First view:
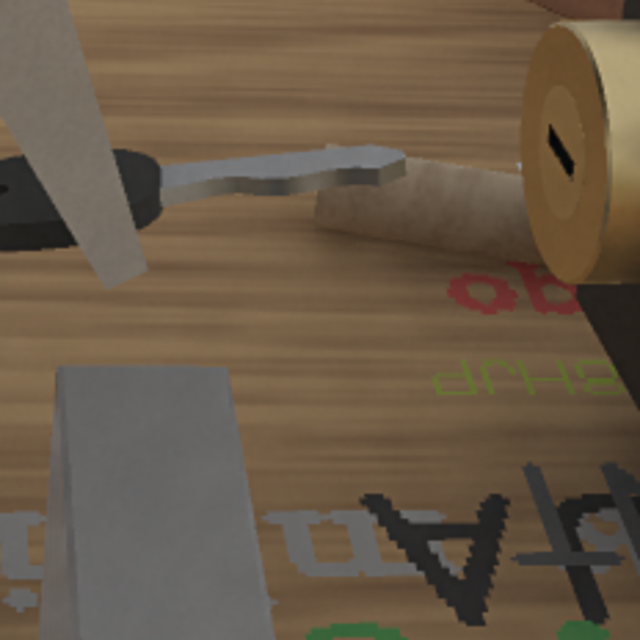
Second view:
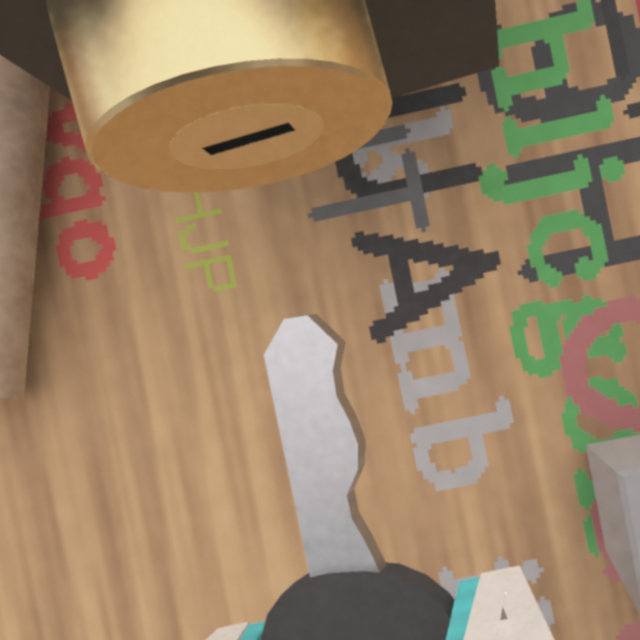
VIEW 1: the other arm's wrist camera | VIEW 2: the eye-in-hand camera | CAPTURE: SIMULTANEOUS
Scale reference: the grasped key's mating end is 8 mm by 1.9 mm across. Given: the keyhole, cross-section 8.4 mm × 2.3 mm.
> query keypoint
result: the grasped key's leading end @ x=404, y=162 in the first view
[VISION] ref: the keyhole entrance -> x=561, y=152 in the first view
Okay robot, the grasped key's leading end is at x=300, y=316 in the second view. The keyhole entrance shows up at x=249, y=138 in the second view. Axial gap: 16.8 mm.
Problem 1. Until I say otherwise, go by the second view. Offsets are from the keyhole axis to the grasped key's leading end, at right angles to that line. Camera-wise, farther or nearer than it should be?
Farther
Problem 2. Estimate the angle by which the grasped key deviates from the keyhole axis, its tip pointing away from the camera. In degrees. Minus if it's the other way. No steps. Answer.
-10.6
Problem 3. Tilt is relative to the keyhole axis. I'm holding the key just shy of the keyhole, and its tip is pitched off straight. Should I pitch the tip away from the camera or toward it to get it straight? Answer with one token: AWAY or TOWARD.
AWAY
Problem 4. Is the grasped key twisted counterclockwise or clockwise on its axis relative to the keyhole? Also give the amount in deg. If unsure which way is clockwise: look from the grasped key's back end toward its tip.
12.4° counterclockwise
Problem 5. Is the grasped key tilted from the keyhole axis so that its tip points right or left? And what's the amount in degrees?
4.1° right
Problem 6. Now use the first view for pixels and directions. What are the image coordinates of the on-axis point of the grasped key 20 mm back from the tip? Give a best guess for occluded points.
x=211, y=182
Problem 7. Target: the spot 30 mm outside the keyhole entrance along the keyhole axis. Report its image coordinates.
x=280, y=157
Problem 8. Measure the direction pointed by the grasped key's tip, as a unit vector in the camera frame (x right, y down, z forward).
[1.00, -0.10, 0.03]
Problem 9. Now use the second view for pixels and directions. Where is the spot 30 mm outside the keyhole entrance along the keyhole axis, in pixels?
x=335, y=453
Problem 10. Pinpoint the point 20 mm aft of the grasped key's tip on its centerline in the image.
x=340, y=519
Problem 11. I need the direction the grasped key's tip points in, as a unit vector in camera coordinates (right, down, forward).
[-0.16, -0.97, -0.17]
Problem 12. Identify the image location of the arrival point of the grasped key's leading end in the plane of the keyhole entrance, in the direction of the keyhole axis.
x=252, y=141
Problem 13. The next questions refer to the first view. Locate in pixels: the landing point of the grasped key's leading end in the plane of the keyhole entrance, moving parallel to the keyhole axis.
x=559, y=159
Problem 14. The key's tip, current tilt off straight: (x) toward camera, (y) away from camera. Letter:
x
